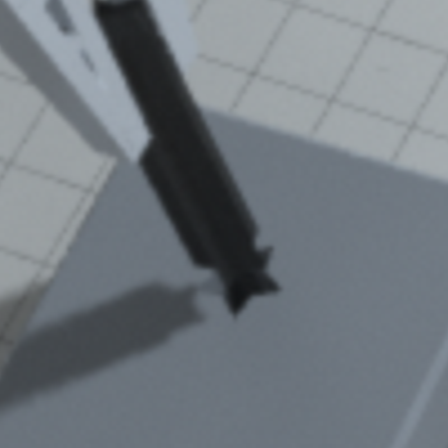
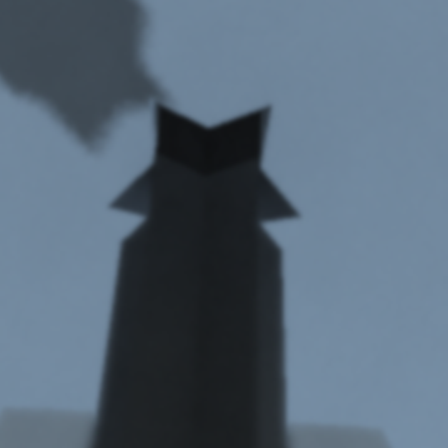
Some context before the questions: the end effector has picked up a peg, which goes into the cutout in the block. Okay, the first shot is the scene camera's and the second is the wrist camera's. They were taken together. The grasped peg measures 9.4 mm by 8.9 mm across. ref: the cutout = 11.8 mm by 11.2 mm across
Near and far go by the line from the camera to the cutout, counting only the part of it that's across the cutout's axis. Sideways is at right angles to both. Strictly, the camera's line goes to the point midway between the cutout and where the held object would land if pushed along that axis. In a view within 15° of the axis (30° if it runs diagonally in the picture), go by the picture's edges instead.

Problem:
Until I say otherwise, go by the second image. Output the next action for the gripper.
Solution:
It's lined up and straight, so guide it straight in.
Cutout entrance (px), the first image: (240, 278)
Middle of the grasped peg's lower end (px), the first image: (231, 256)
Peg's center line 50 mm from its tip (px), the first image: (119, 38)
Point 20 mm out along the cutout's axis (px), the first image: (198, 198)
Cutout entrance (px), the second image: (205, 181)
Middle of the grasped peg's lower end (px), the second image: (203, 221)
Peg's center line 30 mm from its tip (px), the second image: (190, 430)
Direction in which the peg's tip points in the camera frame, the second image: [0.10, -0.42, 0.90]
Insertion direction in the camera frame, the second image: [0.10, -0.42, 0.90]
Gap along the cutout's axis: 6 mm
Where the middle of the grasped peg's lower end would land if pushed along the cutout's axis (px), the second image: (205, 189)
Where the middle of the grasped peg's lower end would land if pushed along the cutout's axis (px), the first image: (243, 279)
